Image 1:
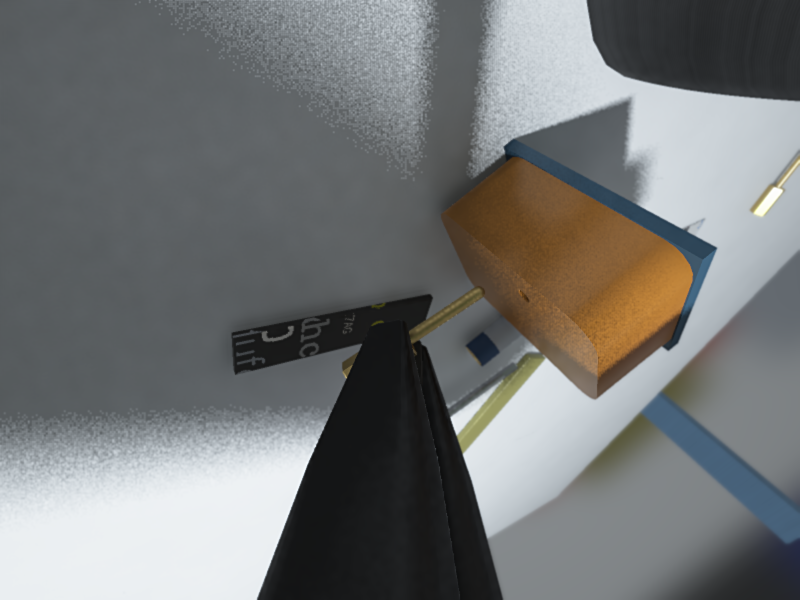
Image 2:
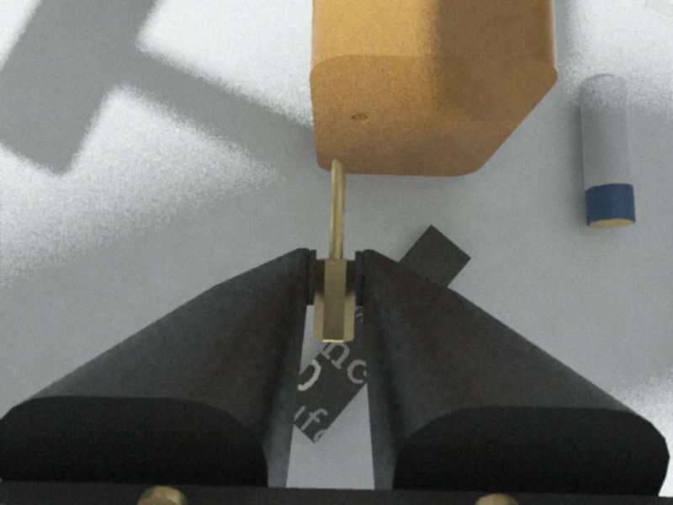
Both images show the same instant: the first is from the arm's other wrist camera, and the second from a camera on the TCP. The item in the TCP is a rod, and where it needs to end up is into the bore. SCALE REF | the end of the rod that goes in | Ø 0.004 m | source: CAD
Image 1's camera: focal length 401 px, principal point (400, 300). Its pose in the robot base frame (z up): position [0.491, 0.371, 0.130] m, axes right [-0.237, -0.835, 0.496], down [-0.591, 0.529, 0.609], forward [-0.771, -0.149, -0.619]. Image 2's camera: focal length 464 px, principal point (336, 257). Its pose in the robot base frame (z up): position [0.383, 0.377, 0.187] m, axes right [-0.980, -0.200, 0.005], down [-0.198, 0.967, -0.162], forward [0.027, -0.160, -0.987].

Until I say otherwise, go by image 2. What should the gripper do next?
Tilt the rod's back end 6° towards the camera, pivoting on its tip. Move the rod 5.3 mm right and 7.7 mm towards the camera. Then slide it straight in.
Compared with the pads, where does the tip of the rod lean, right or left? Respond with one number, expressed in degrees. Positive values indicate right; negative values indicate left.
+1
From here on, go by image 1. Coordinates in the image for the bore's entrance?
(523, 296)
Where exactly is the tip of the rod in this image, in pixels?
(483, 289)
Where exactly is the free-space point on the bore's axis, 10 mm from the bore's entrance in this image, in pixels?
(498, 316)
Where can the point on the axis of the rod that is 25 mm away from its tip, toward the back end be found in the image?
(416, 333)
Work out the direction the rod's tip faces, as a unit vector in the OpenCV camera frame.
[0.83, -0.56, -0.04]
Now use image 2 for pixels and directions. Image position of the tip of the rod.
(339, 158)
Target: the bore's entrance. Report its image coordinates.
(359, 118)
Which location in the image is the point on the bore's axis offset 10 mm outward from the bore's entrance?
(358, 154)
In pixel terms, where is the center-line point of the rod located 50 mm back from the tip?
(333, 339)
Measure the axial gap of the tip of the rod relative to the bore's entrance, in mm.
8.1 mm
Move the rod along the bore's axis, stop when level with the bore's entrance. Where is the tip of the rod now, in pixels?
(340, 130)
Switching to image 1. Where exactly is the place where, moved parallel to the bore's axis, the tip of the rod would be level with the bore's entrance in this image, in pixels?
(504, 272)
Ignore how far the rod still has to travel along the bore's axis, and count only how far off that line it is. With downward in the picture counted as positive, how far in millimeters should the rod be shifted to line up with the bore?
+9.3 mm
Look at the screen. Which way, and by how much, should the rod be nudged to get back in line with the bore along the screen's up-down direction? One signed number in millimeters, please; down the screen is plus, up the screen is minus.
+9.3 mm
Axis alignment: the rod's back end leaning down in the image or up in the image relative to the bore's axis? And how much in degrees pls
Up, 5°
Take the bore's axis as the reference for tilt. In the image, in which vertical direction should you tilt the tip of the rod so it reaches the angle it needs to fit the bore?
Up
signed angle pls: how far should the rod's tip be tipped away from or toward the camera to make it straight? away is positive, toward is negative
+3°
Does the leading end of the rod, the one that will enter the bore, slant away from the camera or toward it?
toward
